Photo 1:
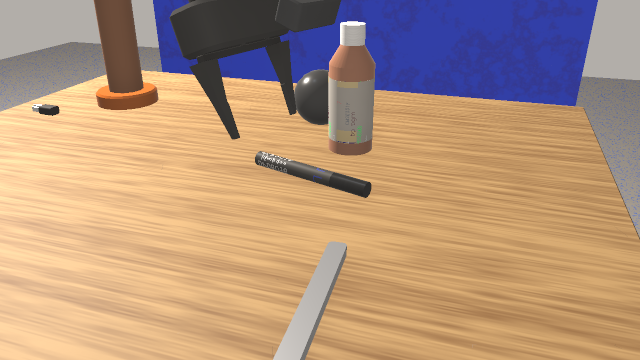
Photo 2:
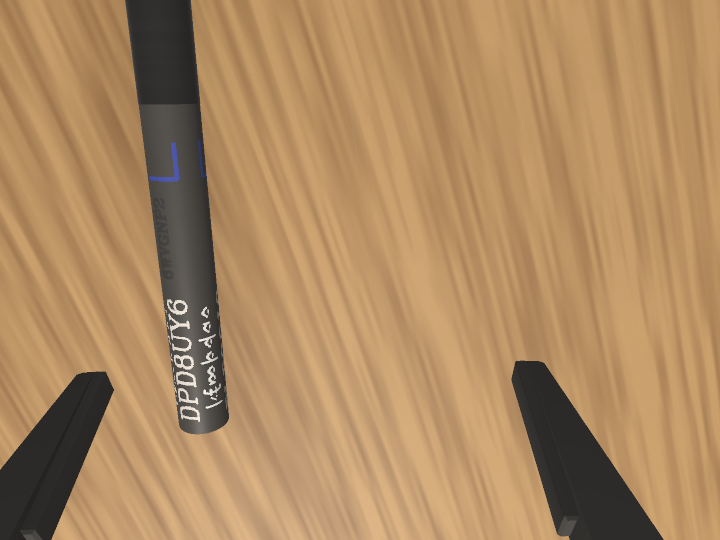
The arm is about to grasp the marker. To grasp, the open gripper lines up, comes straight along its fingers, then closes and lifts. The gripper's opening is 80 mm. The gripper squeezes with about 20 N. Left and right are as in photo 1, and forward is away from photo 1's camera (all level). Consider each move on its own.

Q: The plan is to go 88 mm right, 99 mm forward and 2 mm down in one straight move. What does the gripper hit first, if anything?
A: The bottle

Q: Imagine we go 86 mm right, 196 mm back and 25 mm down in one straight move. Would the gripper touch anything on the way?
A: No

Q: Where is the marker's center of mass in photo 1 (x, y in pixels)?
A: (310, 173)

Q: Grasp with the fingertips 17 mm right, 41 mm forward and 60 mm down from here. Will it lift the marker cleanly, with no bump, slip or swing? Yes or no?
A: Yes

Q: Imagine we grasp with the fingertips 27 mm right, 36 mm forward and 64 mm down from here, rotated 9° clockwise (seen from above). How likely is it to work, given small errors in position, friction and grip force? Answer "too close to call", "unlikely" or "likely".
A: likely

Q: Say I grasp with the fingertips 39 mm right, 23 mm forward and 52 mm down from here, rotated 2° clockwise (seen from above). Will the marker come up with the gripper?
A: No

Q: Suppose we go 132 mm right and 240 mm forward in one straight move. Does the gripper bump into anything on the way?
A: Yes.

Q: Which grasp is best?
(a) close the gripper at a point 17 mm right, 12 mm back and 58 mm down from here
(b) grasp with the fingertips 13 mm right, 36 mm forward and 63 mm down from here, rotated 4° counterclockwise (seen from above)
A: (b)

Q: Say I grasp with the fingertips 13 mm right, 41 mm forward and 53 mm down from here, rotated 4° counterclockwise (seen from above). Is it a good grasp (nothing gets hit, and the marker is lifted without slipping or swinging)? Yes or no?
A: No

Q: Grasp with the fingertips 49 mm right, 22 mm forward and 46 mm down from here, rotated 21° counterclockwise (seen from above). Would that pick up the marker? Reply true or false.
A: false

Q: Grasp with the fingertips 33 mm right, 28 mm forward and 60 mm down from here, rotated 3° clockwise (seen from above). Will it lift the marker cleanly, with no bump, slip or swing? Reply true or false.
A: true

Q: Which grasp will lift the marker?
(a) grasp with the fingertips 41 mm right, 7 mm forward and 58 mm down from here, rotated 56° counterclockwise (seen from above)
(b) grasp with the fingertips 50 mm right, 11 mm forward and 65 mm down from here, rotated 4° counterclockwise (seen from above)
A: (b)

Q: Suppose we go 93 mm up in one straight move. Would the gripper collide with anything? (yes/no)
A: no

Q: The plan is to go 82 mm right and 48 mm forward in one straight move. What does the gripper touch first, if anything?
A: The bottle
